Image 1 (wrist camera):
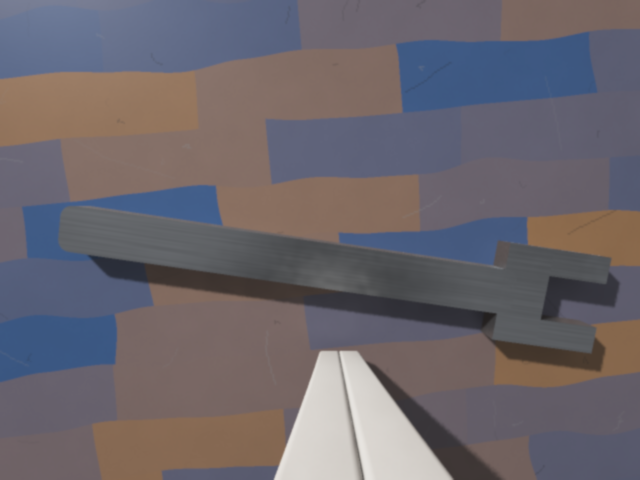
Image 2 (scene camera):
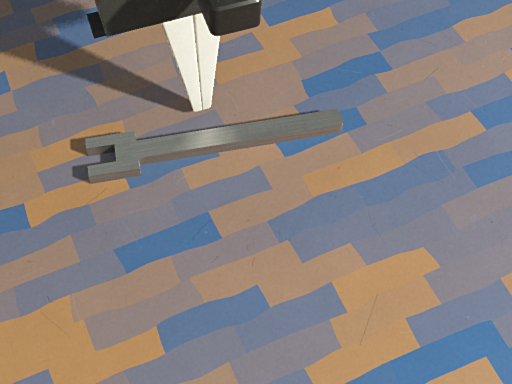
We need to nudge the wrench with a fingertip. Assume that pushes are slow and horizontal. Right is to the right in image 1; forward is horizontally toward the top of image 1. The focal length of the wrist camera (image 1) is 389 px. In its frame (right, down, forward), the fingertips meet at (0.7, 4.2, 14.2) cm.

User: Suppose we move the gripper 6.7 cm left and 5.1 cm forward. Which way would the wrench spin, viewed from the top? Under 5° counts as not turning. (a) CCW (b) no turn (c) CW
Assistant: c
